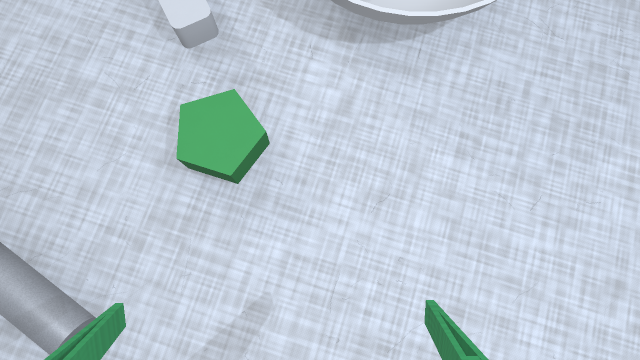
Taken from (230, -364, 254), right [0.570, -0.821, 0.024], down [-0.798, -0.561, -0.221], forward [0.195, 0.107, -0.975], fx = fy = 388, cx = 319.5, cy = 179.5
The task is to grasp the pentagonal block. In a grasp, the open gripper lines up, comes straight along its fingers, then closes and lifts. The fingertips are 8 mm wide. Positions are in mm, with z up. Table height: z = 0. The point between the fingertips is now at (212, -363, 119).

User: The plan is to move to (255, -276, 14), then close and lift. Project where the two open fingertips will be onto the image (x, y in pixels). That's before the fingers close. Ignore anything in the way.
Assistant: (141, 154) and (296, 154)

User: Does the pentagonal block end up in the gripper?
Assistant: Yes.
